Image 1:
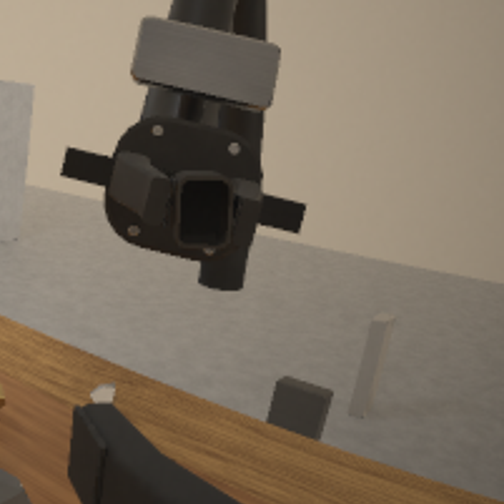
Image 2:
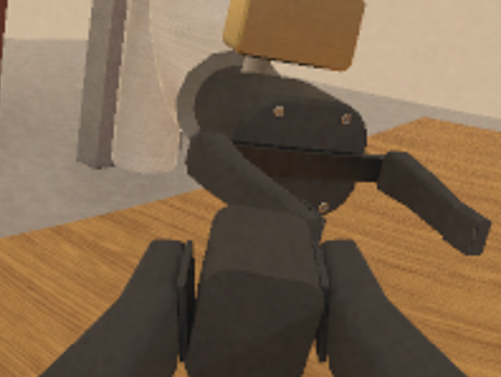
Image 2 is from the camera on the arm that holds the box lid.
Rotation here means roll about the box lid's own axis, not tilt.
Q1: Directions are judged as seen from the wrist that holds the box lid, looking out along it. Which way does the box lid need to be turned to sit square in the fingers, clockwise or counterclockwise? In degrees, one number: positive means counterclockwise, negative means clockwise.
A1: +12
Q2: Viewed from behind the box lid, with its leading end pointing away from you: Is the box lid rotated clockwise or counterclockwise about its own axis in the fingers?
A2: Clockwise
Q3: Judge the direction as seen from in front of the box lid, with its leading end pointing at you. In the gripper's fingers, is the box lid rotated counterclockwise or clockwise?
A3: Counterclockwise
